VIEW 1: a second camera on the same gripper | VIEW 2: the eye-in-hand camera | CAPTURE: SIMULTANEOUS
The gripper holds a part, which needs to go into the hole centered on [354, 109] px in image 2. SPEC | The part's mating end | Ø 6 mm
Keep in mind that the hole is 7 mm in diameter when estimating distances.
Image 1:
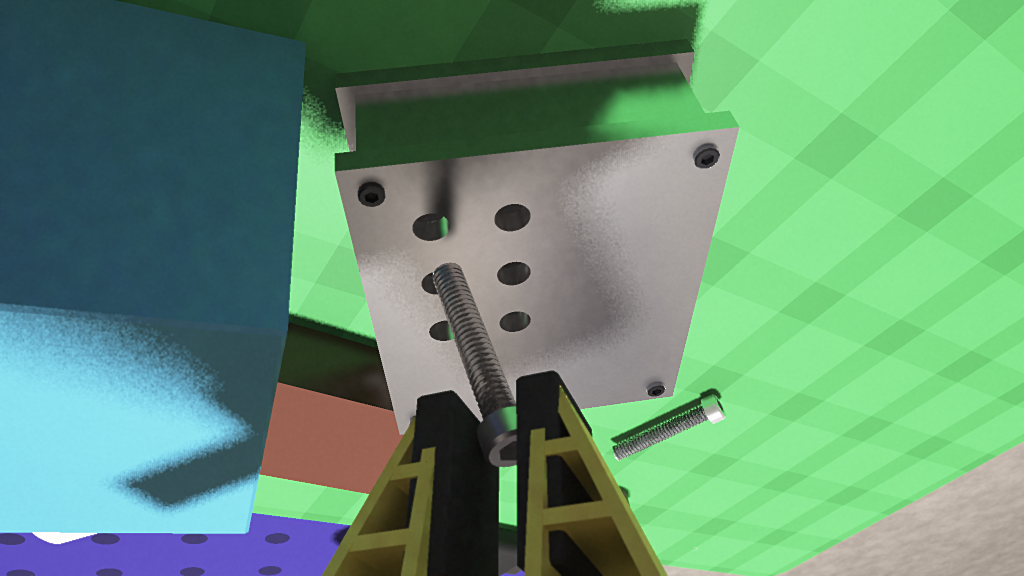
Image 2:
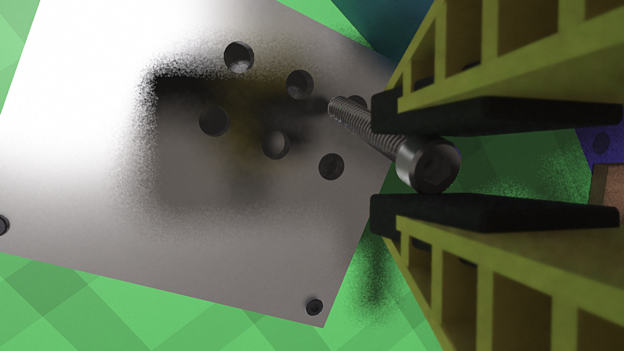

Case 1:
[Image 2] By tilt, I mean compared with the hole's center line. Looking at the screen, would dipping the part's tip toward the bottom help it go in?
Yes
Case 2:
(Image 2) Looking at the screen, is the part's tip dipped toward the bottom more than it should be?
No
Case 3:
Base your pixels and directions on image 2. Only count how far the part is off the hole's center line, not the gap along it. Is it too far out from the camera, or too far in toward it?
Too far in toward the camera, 6.8 mm.
